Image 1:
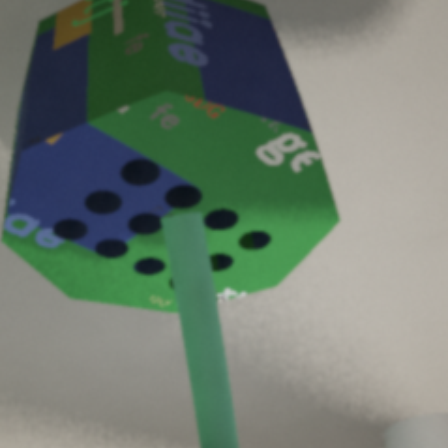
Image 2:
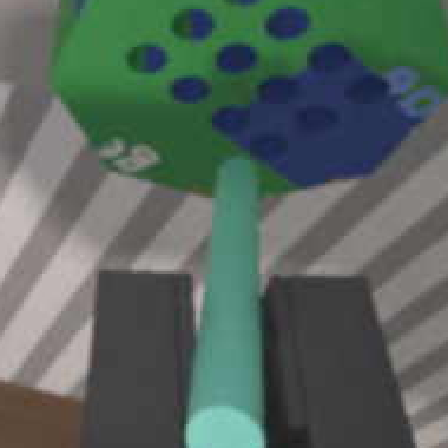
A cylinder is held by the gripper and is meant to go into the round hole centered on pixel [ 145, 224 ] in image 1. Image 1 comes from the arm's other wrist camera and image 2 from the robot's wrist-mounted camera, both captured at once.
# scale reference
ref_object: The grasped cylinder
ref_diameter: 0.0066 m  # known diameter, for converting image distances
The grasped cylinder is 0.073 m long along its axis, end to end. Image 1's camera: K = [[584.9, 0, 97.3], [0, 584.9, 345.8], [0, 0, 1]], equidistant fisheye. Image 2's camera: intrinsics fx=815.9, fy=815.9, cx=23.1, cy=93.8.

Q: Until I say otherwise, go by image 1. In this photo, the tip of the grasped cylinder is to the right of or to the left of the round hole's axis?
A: Right
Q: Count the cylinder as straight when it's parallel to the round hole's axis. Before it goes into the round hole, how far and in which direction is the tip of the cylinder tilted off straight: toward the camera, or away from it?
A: 32° toward the camera
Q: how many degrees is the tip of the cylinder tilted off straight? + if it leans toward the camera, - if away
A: +32°
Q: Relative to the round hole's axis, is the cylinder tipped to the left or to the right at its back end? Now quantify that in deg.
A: 6 deg right
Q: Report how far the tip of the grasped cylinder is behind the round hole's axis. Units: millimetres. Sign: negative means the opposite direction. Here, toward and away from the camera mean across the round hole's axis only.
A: -12
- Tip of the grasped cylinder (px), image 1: (181, 216)
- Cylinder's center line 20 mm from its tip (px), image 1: (202, 337)
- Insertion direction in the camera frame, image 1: [0.00, -0.90, 0.44]
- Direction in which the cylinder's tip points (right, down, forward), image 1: [-0.18, -0.98, -0.09]
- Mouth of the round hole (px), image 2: (277, 90)
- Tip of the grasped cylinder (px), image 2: (237, 175)
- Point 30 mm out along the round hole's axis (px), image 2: (300, 240)
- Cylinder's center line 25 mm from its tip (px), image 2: (234, 230)
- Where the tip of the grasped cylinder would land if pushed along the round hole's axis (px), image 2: (234, 138)
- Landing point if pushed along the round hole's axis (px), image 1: (177, 178)
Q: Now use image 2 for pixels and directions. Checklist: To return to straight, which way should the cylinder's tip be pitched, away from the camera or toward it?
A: The tip should be pitched 33° toward the camera.
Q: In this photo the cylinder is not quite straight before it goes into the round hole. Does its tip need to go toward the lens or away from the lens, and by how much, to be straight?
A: Toward the lens, 33°
